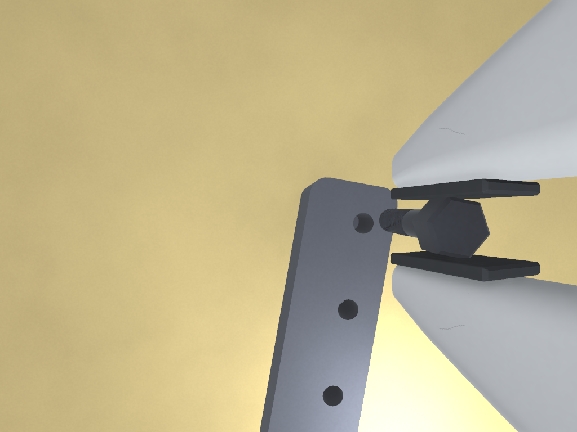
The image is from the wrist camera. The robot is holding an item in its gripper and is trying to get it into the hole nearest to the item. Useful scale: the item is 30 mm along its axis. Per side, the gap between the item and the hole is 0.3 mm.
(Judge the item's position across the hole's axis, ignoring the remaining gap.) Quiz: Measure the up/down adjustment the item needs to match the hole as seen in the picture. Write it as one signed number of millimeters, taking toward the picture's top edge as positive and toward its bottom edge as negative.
-1.5 mm

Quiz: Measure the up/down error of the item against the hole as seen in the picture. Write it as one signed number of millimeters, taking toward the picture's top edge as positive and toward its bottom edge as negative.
+1.5 mm
